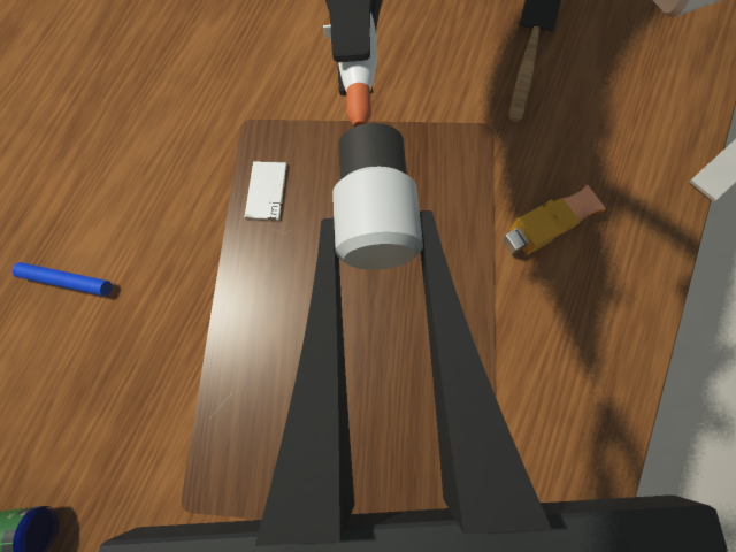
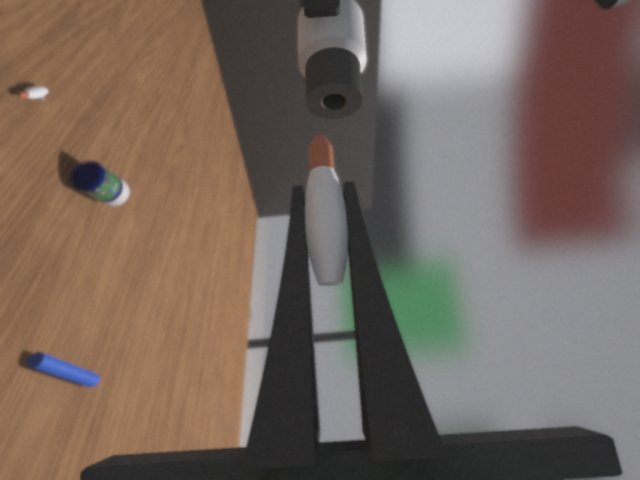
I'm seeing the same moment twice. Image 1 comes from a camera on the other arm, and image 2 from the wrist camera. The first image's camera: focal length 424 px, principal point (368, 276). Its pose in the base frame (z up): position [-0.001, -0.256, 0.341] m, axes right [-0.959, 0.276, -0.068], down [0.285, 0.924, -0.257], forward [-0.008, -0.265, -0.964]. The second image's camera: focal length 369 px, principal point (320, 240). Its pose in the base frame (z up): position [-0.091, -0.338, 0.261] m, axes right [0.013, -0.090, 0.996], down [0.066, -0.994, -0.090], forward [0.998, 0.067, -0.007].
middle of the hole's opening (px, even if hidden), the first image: (371, 144)
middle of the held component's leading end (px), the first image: (359, 125)
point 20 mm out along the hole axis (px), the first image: (364, 64)
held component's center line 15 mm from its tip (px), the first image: (357, 66)
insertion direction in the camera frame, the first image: [0.06, 0.95, -0.31]
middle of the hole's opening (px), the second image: (334, 102)
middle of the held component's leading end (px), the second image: (319, 137)
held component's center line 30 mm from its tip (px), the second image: (329, 266)
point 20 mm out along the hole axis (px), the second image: (337, 183)
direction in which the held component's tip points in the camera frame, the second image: [-0.06, -0.95, 0.31]
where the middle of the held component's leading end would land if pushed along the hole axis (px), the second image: (318, 108)
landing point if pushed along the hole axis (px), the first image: (361, 156)

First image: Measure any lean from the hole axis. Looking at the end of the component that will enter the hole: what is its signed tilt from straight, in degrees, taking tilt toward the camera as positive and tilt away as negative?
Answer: -2°

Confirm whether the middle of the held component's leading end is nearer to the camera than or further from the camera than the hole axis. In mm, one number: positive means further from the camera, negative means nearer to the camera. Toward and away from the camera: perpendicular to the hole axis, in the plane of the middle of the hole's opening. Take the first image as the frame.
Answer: 3.6

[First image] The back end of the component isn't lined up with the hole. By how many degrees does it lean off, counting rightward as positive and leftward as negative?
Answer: +2°

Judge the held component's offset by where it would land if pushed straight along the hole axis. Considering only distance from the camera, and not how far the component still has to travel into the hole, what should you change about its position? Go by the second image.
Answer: Move it closer to the camera

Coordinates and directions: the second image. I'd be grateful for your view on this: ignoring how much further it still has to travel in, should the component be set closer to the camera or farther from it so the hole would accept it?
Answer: closer

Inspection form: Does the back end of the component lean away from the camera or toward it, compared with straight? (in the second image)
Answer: The back end leans 2° toward the camera.
